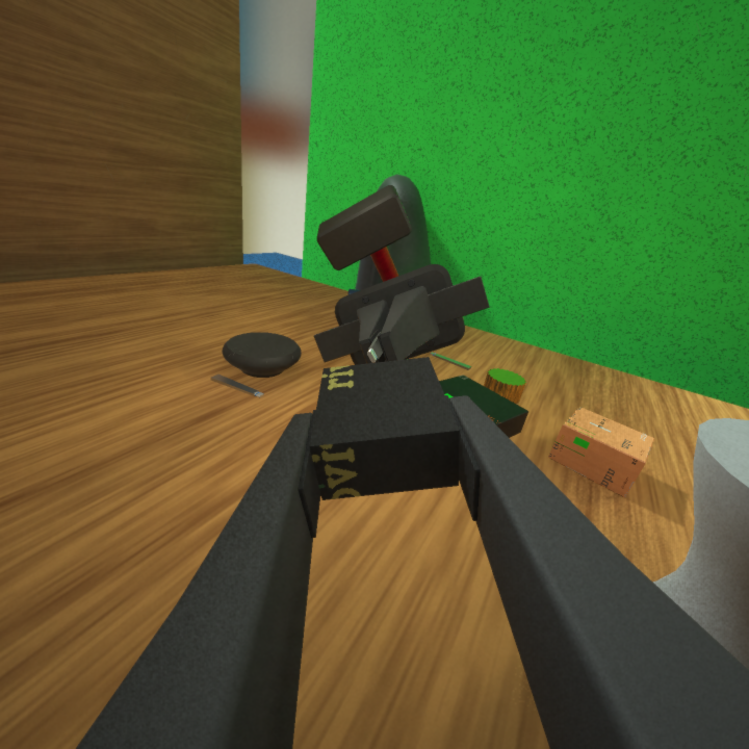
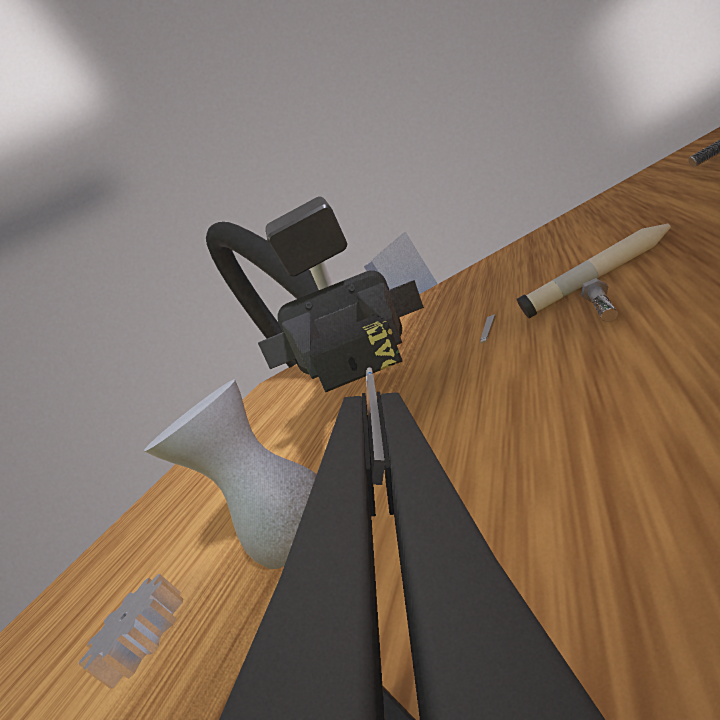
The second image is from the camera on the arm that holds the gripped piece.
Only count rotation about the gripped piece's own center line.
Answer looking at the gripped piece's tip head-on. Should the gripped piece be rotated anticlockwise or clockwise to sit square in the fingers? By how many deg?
clockwise, 9 deg
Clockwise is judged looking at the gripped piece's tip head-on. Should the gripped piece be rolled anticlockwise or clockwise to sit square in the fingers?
clockwise
